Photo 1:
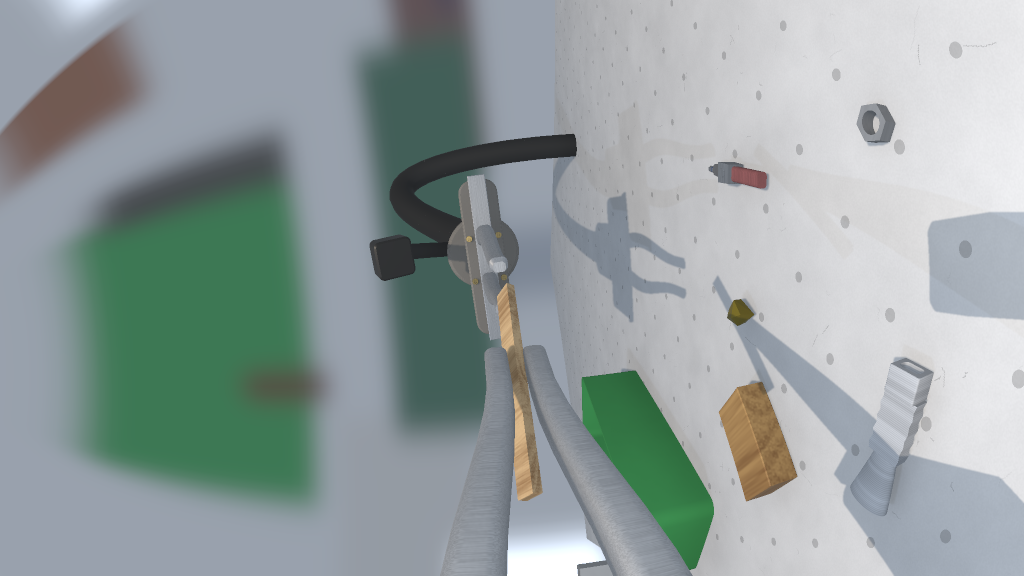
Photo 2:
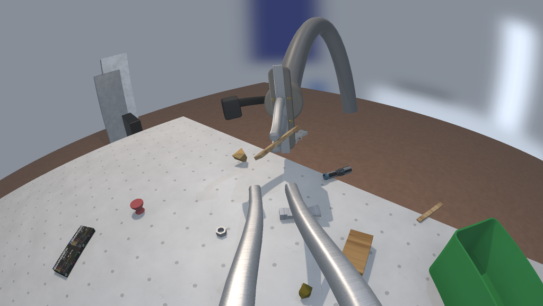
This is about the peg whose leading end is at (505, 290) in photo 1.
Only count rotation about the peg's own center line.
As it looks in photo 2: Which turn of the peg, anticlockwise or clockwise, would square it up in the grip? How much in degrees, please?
26° clockwise

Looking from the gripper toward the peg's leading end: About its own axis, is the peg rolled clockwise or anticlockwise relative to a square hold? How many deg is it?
26° clockwise

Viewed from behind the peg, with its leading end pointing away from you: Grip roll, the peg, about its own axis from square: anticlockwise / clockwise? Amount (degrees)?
26° clockwise

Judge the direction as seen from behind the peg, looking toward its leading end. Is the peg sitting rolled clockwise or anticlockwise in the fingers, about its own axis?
clockwise
